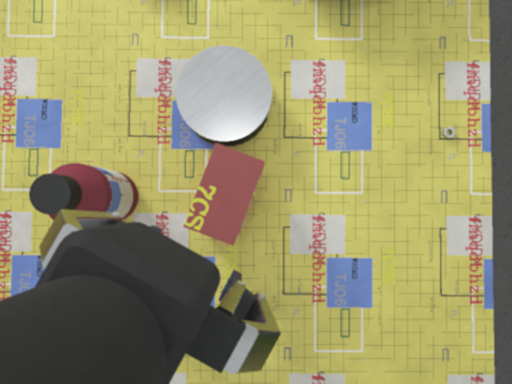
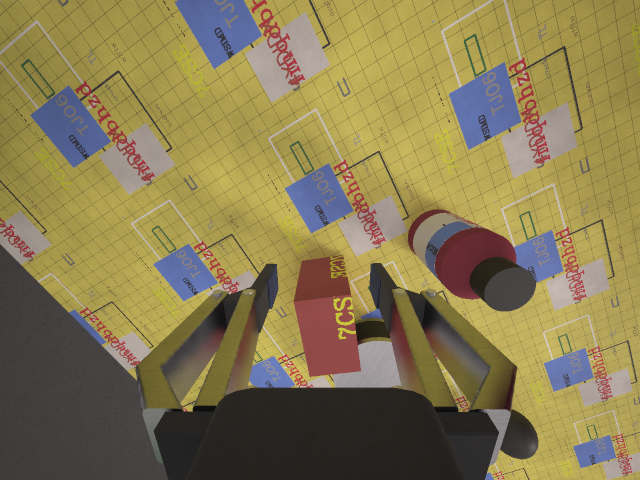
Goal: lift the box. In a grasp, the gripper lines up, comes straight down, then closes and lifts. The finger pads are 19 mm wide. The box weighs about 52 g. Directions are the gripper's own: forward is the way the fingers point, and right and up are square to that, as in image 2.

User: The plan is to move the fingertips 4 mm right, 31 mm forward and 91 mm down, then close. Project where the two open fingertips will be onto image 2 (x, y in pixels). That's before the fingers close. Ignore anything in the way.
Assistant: (294, 354) and (362, 354)

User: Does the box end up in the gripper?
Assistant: Yes

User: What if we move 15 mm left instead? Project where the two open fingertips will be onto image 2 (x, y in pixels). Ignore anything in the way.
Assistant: (255, 276) and (347, 276)

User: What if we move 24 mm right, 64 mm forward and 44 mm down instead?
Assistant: (317, 287) and (381, 287)
